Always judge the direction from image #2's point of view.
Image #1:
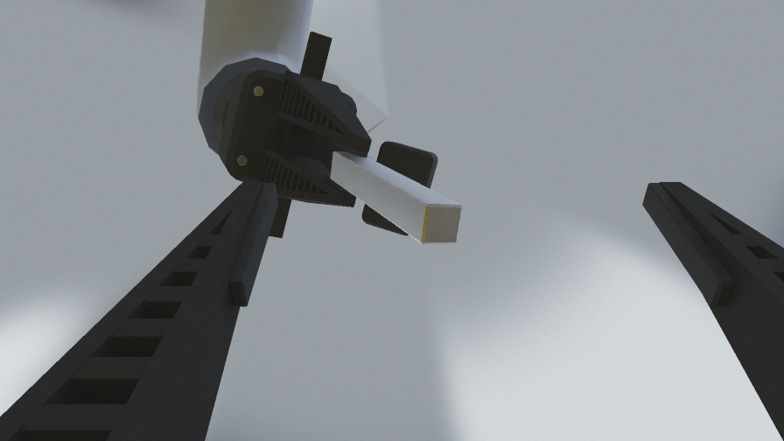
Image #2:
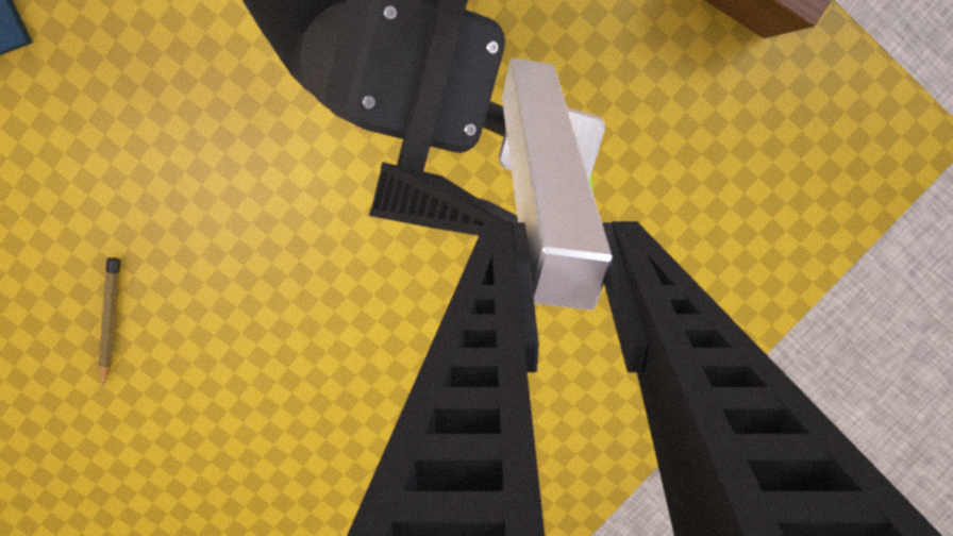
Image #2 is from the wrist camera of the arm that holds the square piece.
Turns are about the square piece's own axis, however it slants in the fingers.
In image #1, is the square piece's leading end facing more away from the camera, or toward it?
Toward
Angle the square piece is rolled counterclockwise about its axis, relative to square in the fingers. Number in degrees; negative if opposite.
-10
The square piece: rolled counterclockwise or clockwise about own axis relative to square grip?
Clockwise
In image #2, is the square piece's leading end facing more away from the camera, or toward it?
Away
